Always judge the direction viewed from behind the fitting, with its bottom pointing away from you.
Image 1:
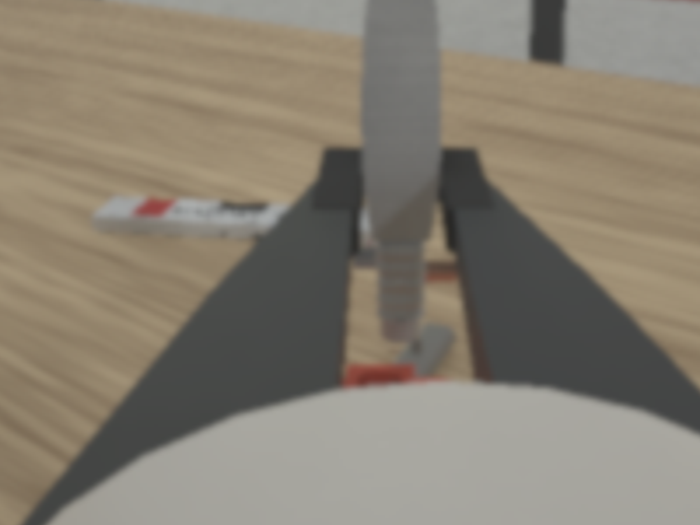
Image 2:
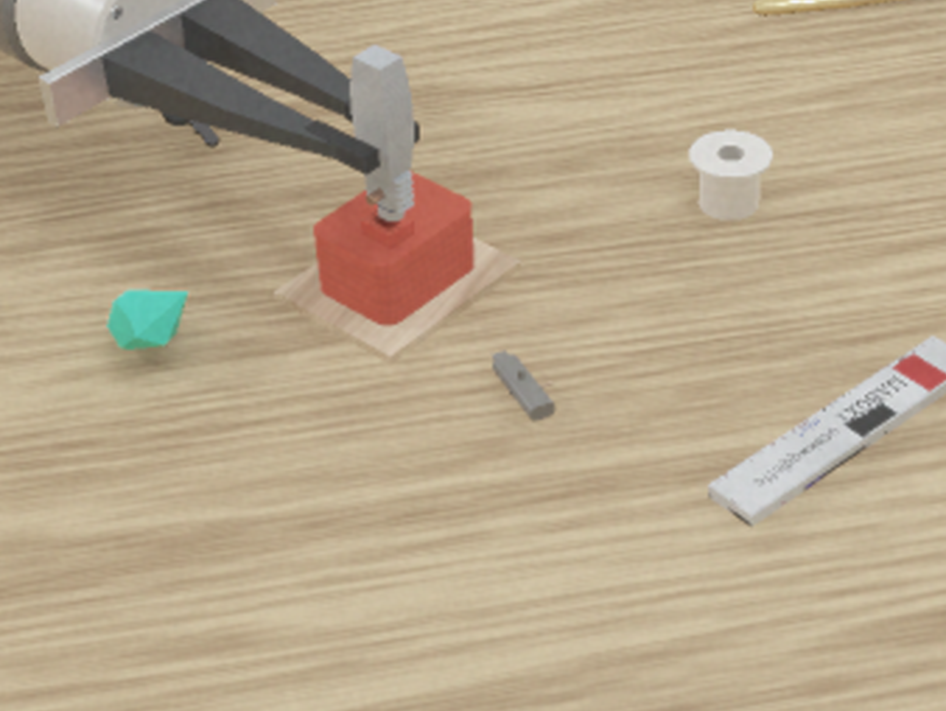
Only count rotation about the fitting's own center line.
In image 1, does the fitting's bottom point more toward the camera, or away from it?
away

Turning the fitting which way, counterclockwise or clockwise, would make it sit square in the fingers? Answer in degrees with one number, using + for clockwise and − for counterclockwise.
0
